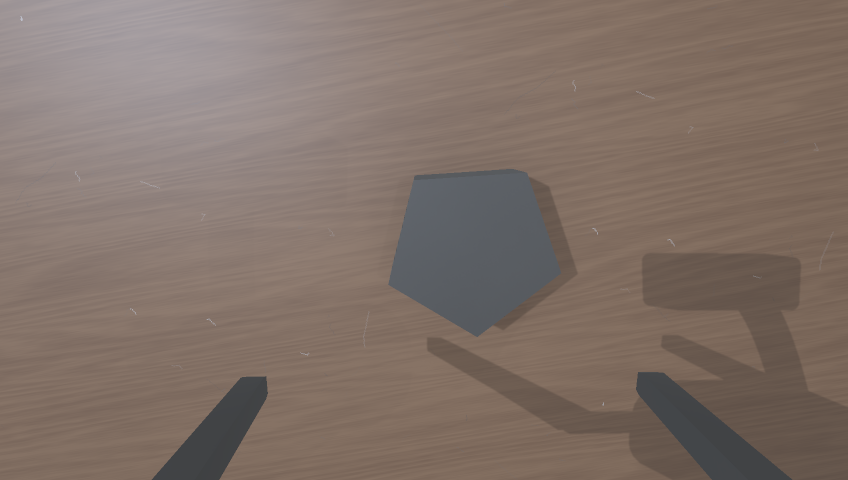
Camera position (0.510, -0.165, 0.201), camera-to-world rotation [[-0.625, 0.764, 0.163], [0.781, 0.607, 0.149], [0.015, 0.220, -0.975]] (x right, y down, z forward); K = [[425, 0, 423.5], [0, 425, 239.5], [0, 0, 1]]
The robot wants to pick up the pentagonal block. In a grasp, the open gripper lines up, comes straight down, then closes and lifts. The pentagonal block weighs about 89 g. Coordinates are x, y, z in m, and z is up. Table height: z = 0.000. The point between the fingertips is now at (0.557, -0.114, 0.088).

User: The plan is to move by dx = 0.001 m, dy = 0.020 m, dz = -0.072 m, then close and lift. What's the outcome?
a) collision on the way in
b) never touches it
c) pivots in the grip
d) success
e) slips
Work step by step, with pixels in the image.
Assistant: Open fingertips: (354, 324) and (586, 322)
Their height above the table: 0.016 m
Way in: clear.
The fingers overlap it by 0.011 m from their tips.
They meet a corner or a slope.
That's too steep for friction to hold.
Answer: e
